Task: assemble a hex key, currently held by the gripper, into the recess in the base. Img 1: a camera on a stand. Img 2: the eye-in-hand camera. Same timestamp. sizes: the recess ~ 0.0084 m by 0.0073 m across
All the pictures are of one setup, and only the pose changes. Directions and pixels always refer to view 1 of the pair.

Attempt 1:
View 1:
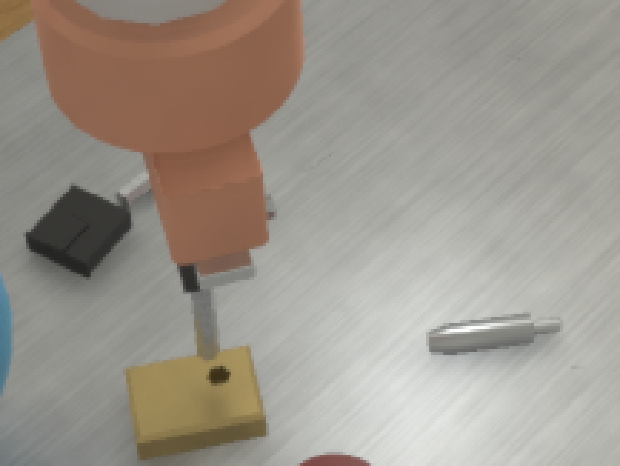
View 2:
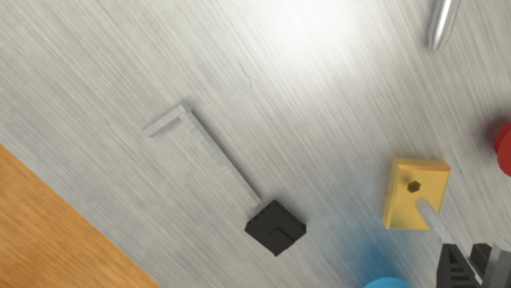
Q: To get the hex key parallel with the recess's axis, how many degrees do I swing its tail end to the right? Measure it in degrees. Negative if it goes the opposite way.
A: -0.8
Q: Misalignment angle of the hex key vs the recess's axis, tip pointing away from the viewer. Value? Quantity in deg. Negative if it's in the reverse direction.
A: 1.0
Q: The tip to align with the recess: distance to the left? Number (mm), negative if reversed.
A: -3
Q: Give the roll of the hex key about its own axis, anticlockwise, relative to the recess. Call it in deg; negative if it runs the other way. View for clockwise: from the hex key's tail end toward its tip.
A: 3.7
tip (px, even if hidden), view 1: (208, 353)
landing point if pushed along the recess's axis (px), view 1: (211, 376)
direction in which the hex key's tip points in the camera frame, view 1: [-0.02, 0.69, 0.72]

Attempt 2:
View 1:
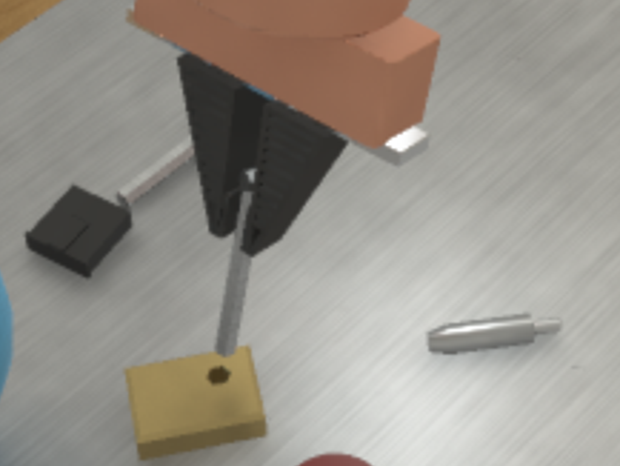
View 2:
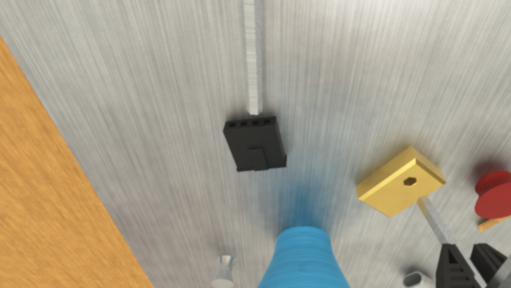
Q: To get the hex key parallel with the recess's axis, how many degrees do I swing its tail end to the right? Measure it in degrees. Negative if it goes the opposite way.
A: -12.5
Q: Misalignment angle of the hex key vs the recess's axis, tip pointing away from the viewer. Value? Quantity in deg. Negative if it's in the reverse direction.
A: -14.6
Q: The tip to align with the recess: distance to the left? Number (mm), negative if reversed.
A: 3
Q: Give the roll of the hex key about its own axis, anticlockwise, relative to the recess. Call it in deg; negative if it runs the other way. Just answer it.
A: 21.8
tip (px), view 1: (224, 351)
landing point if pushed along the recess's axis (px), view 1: (227, 377)
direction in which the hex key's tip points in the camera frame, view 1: [-0.18, 0.86, 0.47]
